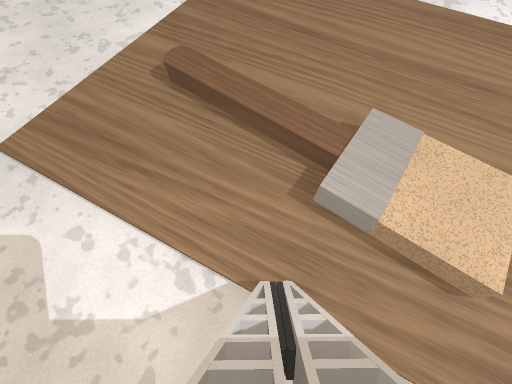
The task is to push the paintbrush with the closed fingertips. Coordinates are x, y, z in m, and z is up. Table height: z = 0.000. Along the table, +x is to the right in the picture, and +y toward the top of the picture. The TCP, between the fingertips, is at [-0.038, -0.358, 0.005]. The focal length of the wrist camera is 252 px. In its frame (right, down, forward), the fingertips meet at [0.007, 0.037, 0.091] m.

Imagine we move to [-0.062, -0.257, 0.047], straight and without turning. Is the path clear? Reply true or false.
true

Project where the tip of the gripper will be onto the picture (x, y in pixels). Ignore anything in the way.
[215, 10]

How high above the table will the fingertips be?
0.047 m
